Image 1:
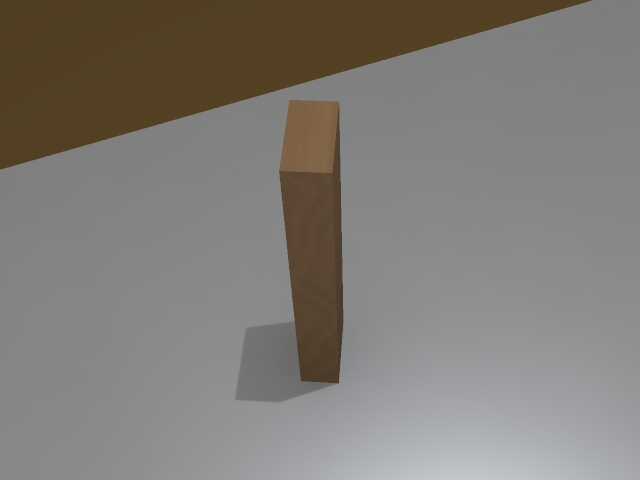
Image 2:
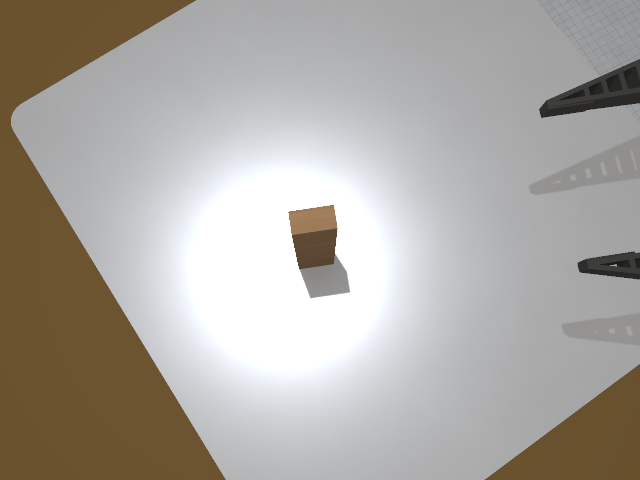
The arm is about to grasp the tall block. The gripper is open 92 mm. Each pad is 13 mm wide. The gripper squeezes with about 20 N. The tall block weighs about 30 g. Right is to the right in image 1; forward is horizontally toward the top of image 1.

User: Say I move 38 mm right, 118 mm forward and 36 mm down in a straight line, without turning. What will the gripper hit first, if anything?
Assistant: Nothing
